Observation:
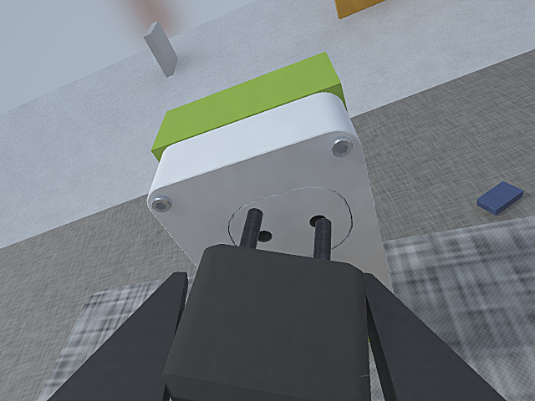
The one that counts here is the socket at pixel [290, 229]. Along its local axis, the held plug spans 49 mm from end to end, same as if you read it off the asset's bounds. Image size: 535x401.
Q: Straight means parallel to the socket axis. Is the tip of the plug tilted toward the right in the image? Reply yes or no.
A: yes
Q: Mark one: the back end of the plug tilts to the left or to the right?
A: left
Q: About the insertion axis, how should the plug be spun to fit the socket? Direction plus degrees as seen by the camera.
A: CCW 23°
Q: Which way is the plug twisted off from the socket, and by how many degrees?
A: Clockwise, 23°
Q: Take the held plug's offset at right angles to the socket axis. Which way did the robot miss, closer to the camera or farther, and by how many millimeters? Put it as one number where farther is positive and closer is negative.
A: -16.2 mm
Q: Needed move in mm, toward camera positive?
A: -16.2 mm
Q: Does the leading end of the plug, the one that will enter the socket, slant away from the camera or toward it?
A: toward
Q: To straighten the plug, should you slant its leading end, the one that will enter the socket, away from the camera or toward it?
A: away
